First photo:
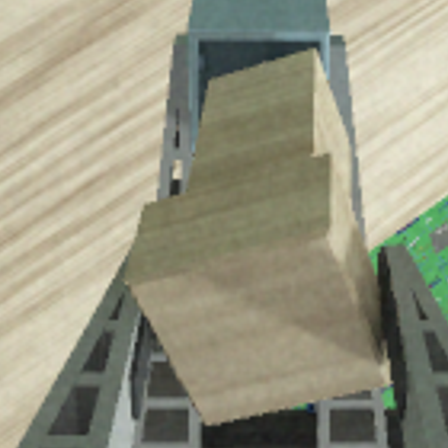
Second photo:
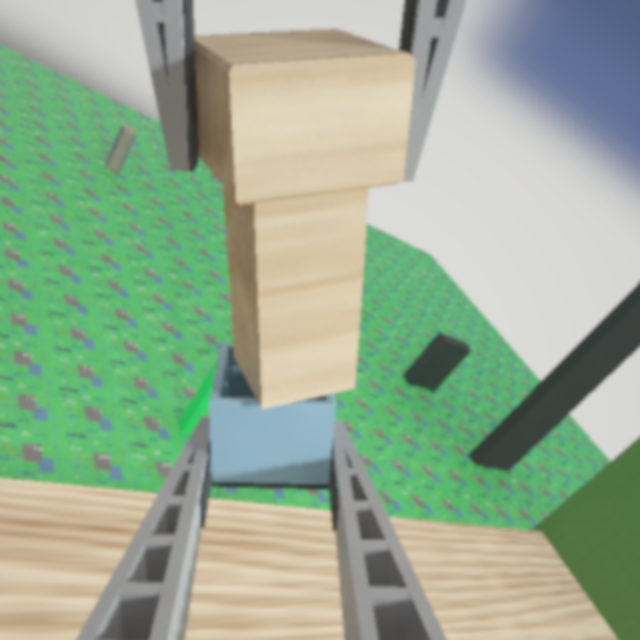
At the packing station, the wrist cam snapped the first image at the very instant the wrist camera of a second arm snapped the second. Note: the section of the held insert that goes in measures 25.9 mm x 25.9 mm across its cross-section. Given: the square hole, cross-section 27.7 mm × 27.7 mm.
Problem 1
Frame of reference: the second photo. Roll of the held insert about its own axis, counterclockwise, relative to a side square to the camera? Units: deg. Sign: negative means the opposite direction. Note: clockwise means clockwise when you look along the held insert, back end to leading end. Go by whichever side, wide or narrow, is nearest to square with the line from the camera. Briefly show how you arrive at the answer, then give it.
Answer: Across its leading end, its midline runs from (247,381) to (335,362)
Square to the camera, that would run from (245,371) to (339,371)
So it's rolled about 20° counterclockwise
So: +20

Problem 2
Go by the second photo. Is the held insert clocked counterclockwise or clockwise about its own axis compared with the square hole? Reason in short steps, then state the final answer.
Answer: Across its leading end, its midline runs from (247,381) to (335,362)
Matched to the square hole, that would run from (245,371) to (339,371)
So it's rolled about 20° counterclockwise
So: counterclockwise

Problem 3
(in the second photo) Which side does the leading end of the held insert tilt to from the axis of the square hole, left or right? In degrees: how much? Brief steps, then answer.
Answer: Leading end at (292,371)
50 mm back along its center line: (292,191)
If it were straight, that would be at (301,186)
The difference has a component of 9.4 px left
At about 4.33 px/mm, that's 9.4 / 4.33 = 2.2 mm
Its back end leans asin(2.2 / 50) = 3° that way, so its leading end points right
So: 3° right

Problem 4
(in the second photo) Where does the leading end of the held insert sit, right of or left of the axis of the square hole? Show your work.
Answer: Leading end at (292,371), square hole at (273,371)
Gap along the axis ≈ 1.9 mm
Pushed straight in, it lands at (292,377)
Its miss has a component of 18.6 px right
Scale that way ≈ 3.59 px/mm
Offset = 18.6 / 3.59 = 5.2 mm
So: right

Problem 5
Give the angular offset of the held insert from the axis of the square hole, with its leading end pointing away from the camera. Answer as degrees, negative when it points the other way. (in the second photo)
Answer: +5

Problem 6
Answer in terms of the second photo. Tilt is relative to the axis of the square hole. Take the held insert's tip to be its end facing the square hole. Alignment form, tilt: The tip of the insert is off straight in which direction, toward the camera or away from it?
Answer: The tip is off straight by 5° away from the camera.

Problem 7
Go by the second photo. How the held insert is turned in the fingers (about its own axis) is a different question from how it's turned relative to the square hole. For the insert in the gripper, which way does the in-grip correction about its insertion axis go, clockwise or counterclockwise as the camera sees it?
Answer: clockwise

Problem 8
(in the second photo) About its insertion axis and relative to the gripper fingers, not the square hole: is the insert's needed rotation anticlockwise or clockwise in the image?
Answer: clockwise
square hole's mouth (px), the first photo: (258,96)
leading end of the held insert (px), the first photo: (280,111)
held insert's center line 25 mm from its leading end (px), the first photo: (275,168)
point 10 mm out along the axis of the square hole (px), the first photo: (258,114)
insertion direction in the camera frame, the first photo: [-0.01, -0.51, 0.86]
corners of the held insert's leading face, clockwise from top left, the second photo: (234,356), (318,339), (354,387), (262,408)
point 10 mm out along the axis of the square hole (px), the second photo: (274,339)
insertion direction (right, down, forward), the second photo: [-0.05, 0.84, 0.54]
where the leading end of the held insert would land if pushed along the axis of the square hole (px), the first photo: (280,108)
